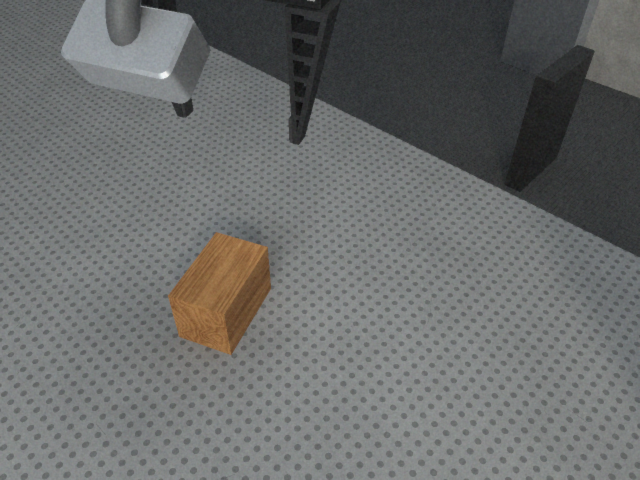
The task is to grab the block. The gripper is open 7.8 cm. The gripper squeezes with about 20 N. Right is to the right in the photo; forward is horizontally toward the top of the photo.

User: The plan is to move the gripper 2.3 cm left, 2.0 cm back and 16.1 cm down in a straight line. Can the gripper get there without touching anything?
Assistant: Yes
